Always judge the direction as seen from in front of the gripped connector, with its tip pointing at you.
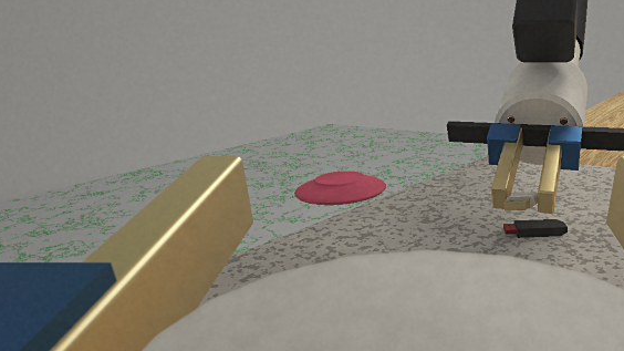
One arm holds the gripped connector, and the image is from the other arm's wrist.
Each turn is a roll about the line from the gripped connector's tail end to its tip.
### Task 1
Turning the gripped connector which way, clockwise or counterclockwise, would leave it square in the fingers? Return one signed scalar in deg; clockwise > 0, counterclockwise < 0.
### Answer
8

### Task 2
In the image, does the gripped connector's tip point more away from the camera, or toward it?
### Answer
toward
